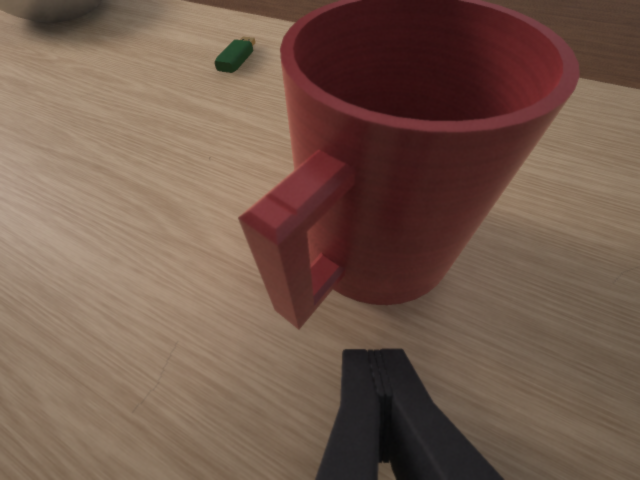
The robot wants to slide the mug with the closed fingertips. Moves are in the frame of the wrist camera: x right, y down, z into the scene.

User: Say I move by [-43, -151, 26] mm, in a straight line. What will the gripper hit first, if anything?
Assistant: The mug

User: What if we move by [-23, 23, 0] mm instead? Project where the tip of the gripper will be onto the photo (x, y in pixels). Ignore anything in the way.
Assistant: [305, 445]
